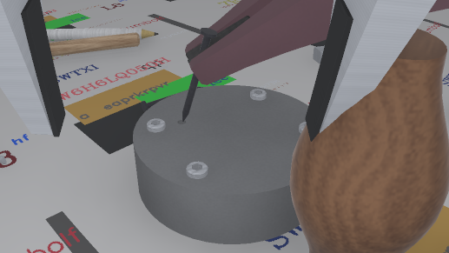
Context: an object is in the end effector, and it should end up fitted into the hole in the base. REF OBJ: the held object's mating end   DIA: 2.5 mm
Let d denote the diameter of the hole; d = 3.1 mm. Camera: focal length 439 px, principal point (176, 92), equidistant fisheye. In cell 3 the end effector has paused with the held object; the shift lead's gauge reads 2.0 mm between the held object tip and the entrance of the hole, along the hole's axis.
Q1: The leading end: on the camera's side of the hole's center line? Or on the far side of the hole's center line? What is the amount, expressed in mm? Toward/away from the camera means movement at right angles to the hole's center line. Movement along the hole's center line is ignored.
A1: Camera's side, 3.0 mm

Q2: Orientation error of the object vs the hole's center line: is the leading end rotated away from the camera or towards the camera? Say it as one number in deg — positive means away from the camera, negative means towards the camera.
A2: 2

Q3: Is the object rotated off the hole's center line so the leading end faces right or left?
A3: Left

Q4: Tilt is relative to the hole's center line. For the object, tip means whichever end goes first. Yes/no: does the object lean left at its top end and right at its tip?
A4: no

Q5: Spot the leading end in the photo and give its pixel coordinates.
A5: (183, 121)

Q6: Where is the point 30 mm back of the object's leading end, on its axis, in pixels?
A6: (205, 42)

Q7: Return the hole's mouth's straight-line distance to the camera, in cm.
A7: 15.5 cm

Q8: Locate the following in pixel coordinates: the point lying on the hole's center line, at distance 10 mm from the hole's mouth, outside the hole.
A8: (180, 97)

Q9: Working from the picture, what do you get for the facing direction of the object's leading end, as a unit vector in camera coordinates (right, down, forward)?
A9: [-0.23, 0.85, 0.47]

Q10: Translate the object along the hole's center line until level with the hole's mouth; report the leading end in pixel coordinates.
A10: (183, 126)
